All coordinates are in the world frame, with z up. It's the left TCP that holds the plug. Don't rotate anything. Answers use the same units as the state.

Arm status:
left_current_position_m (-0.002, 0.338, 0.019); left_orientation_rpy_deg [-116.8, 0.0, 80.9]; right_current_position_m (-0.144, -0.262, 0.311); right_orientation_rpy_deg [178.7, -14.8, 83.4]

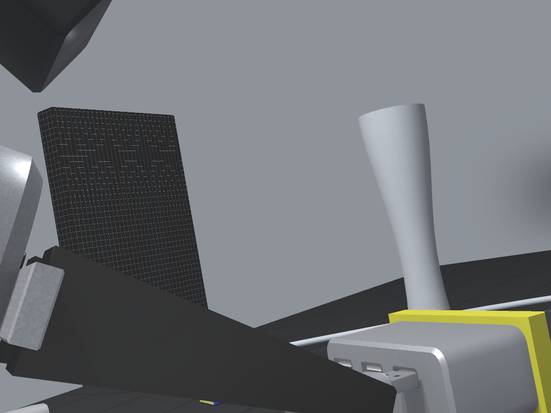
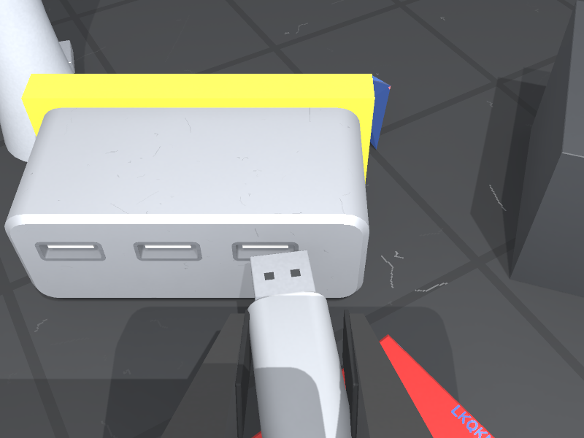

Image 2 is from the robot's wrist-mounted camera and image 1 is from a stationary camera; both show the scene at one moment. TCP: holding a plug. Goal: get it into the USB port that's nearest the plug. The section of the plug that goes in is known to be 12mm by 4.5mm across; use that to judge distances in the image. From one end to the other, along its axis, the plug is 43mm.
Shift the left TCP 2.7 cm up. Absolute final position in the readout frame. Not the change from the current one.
(-0.002, 0.338, 0.046)
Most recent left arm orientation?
[-116.8, 0.0, 80.9]
